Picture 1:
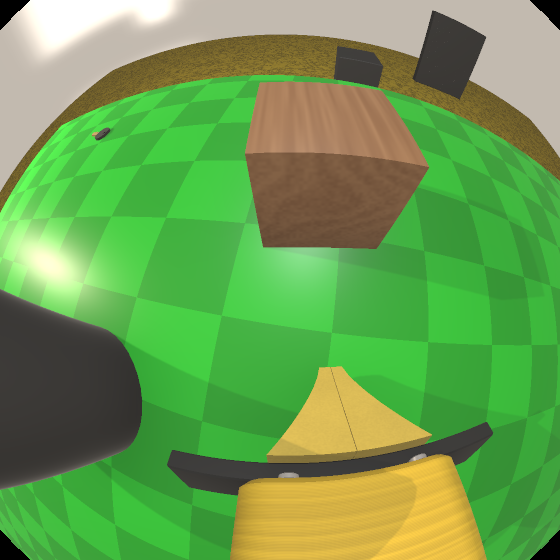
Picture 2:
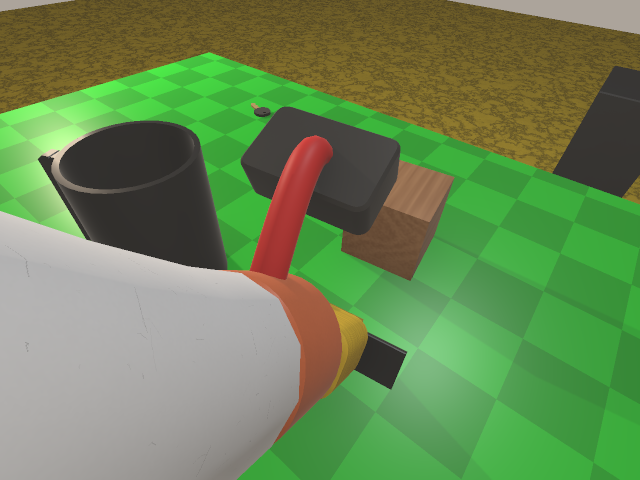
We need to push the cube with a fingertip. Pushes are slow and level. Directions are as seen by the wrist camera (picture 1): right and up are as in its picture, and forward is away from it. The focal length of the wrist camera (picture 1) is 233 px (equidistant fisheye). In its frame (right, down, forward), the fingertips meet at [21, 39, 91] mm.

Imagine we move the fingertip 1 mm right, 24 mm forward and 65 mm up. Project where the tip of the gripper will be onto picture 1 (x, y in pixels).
[322, 227]

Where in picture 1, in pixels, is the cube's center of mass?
[324, 163]

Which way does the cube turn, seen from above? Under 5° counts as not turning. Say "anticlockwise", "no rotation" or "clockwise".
no rotation

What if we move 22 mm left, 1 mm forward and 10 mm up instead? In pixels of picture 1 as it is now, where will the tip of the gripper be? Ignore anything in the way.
[275, 351]

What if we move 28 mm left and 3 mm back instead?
[261, 377]
